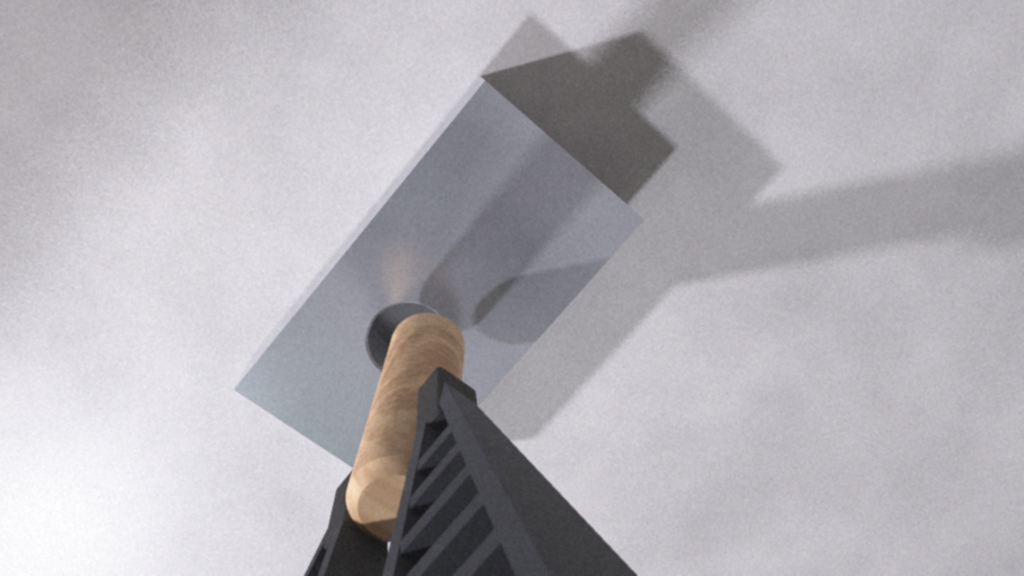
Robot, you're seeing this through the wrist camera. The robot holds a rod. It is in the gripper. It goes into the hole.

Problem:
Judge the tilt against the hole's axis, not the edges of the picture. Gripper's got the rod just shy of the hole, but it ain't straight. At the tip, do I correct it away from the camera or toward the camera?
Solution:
Away

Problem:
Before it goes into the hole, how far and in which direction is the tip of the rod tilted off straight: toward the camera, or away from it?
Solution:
4° toward the camera

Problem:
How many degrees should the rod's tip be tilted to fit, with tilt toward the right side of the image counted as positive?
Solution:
-5°

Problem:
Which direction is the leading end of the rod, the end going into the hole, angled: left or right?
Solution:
right

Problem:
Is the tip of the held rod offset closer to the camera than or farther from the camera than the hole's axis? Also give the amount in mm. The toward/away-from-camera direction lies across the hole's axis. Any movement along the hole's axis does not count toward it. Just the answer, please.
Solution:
Closer, 3.0 mm

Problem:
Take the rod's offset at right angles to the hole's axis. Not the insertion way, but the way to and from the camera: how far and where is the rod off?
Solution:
3.0 mm too close to the camera
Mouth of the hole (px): [408, 341]
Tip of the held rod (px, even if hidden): [428, 342]
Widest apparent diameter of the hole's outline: 81 px
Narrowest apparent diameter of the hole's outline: 74 px
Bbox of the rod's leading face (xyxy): [401, 317, 456, 367]
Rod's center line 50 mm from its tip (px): [402, 478]
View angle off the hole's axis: 22°
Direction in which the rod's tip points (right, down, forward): [-0.02, -0.36, 0.93]
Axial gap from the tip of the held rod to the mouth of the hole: 8.1 mm
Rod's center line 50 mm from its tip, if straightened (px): [429, 461]
